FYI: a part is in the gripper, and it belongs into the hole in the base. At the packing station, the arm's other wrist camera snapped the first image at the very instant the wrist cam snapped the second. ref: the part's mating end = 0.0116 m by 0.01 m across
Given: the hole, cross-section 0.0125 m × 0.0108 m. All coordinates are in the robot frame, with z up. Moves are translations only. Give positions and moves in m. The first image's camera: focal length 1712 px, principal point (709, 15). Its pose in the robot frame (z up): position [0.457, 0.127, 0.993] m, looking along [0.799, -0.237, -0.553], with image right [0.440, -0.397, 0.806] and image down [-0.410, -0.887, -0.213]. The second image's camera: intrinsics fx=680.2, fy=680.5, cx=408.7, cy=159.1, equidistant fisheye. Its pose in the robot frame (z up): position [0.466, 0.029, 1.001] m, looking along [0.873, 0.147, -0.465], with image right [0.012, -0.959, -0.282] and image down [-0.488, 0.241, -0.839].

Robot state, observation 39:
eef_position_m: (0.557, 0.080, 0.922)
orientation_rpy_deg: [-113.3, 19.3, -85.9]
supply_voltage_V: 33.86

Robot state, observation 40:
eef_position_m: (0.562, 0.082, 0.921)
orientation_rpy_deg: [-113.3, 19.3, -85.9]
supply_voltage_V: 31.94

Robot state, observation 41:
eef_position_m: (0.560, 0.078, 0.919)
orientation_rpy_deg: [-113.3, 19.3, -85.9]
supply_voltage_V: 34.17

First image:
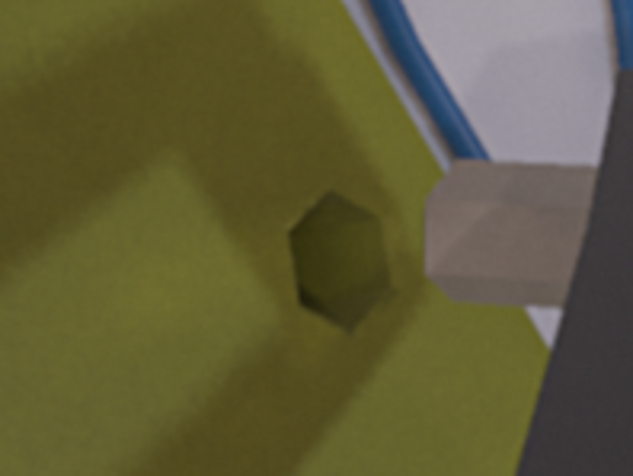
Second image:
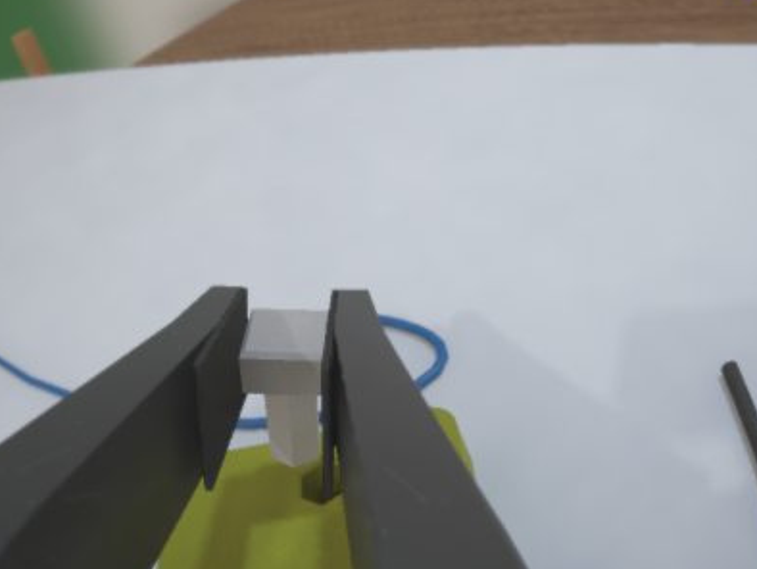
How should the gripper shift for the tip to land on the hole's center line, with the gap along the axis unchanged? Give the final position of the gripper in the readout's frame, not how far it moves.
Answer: (0.560, 0.077, 0.919)
